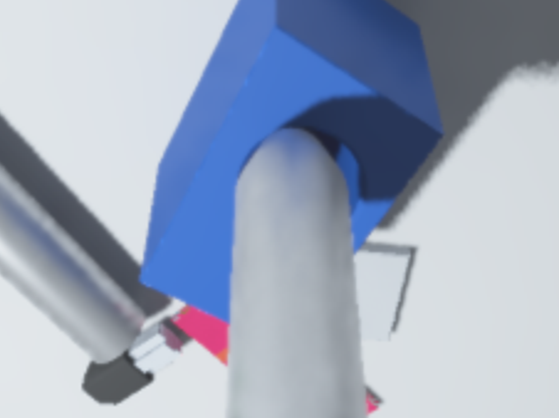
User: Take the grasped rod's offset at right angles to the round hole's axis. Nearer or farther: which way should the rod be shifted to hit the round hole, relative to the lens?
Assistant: Farther

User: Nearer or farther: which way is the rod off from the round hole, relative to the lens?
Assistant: Nearer

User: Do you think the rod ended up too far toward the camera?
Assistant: Yes

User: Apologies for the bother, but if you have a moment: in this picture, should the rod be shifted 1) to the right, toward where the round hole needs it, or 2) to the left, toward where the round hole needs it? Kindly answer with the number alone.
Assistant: 1

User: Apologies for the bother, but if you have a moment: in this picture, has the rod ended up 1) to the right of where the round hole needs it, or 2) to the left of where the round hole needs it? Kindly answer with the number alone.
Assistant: 2

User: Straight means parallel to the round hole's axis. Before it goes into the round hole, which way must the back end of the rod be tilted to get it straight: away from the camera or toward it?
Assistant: The back end must be tilted 2° toward the camera.

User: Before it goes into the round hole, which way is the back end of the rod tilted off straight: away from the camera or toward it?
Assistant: The back end is tilted 2° away from the camera.
